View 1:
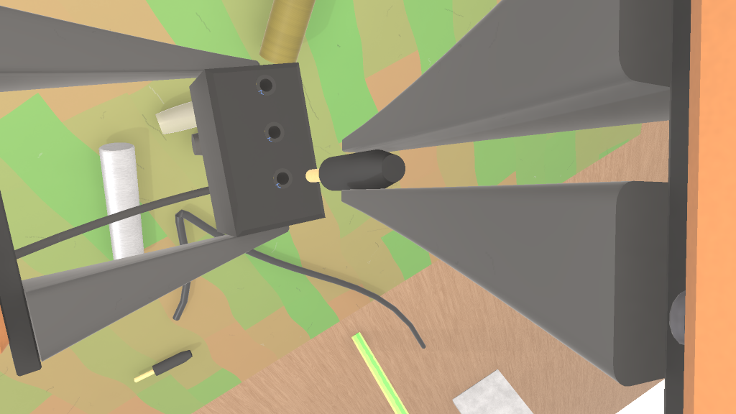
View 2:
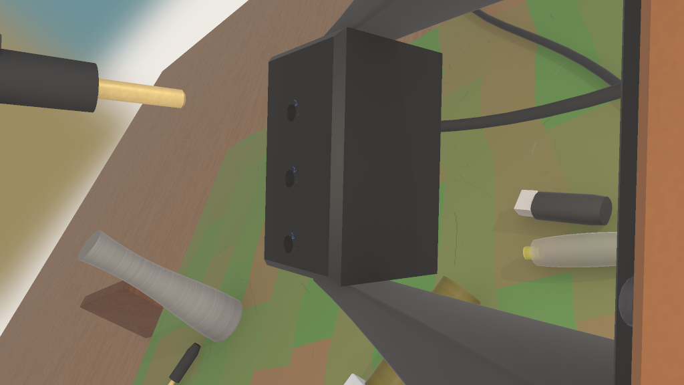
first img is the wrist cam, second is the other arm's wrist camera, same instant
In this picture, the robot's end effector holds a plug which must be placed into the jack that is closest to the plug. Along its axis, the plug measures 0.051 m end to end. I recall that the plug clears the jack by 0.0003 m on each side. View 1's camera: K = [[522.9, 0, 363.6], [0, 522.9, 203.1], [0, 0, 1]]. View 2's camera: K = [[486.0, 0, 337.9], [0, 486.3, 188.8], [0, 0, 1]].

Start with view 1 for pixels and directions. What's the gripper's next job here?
It's lined up and straight, so push it straight in.
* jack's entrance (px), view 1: (282, 178)
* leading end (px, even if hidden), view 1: (311, 175)
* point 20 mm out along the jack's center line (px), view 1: (302, 176)
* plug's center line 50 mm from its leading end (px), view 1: (391, 168)
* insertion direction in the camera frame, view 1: [-0.46, -0.01, 0.89]
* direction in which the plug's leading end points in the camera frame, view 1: [-0.46, -0.01, 0.89]
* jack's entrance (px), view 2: (291, 113)
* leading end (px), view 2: (183, 99)
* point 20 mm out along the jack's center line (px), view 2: (216, 103)
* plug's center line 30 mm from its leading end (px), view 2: (21, 78)
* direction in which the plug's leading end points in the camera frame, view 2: [0.80, 0.01, 0.60]
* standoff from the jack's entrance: 27.8 mm
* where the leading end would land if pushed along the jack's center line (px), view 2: (291, 113)
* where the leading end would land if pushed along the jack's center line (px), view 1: (282, 178)
